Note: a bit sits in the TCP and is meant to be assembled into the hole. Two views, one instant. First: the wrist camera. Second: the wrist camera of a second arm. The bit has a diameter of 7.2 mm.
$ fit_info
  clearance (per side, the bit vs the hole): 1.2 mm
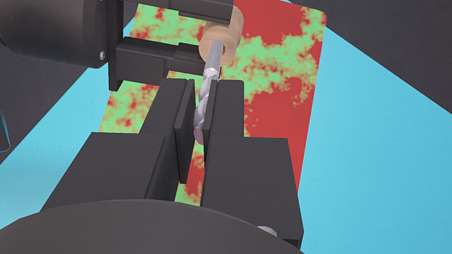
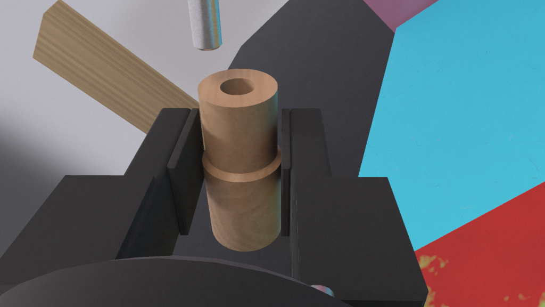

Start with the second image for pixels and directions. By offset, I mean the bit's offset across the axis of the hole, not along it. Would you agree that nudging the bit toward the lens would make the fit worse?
No

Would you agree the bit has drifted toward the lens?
No

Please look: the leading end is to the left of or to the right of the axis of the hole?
left

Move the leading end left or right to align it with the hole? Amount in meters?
0.0067 m right
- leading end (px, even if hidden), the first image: (216, 45)
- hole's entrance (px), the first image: (217, 49)
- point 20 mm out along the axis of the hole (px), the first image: (212, 63)
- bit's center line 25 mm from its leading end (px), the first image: (213, 64)
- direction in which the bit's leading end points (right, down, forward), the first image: [0.05, -0.57, 0.82]
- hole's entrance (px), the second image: (237, 86)
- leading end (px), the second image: (208, 46)
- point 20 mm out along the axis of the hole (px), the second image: (232, 11)
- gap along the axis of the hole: 0.0112 m
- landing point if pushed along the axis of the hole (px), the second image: (212, 86)
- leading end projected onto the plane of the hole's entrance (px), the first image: (219, 38)

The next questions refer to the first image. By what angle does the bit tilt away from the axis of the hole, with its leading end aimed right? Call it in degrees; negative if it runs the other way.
-3
